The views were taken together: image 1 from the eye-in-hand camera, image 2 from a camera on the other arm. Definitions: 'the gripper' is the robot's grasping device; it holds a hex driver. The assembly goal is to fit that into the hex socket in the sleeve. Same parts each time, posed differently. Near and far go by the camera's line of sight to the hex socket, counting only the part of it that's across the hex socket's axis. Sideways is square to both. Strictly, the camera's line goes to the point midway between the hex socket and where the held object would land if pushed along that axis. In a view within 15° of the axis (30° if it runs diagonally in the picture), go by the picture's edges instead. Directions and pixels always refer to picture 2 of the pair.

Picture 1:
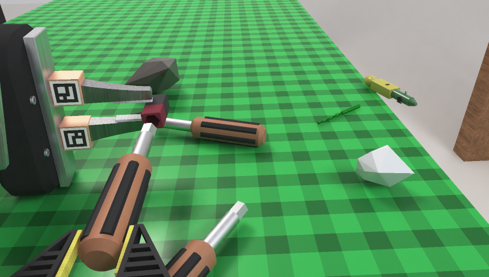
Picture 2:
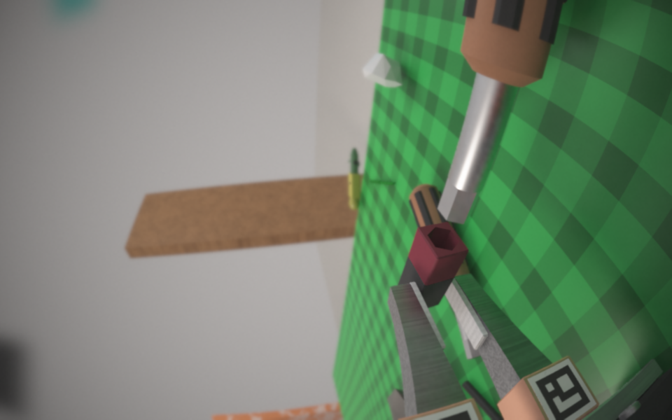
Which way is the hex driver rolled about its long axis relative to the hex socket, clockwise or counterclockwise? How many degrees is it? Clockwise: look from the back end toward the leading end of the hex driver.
0°

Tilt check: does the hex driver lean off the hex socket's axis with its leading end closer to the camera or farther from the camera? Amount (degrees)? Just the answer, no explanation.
0°

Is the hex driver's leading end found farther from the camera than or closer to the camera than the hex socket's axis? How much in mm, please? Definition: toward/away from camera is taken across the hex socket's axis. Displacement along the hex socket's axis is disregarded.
0.0 mm

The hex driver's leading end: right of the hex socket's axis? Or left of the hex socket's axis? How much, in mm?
0.0 mm

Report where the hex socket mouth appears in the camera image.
[443, 238]

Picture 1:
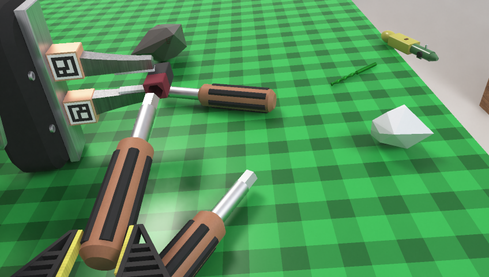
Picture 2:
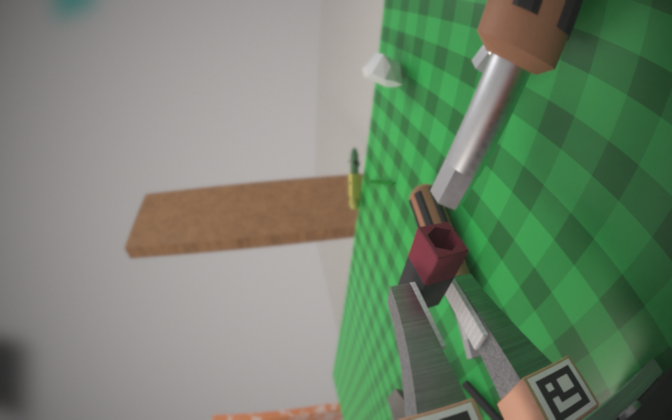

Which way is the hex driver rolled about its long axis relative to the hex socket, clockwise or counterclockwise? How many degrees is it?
4° clockwise

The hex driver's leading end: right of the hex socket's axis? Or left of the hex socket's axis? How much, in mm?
3.1 mm left

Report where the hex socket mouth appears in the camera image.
[443, 238]
